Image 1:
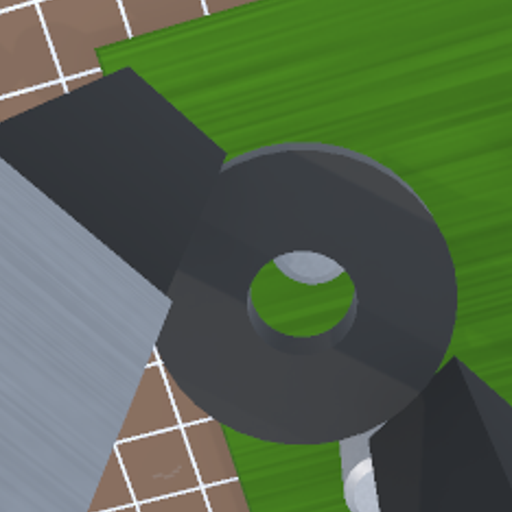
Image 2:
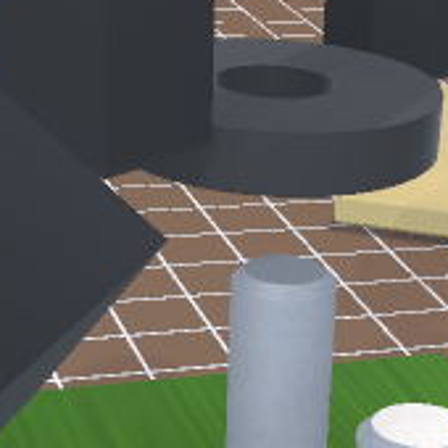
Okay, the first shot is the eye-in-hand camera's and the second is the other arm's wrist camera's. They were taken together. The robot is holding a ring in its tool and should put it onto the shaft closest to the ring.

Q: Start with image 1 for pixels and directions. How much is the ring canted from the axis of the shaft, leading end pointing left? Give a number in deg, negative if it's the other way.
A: 0.0
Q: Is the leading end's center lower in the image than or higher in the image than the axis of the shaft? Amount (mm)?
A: Lower, 1.8 mm
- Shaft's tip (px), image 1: (312, 245)
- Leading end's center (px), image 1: (302, 287)
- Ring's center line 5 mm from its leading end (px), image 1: (302, 301)
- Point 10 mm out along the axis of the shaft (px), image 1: (314, 266)
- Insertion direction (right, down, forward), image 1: [0.00, -0.29, 0.96]
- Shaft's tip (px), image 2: (284, 269)
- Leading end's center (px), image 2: (271, 142)
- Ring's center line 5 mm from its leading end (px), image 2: (273, 93)
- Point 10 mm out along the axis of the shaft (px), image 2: (289, 175)
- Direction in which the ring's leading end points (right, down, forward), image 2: [-0.07, 0.86, 0.51]
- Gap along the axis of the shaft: 12.9 mm
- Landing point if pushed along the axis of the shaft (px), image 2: (266, 263)
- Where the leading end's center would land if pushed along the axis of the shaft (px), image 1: (301, 258)
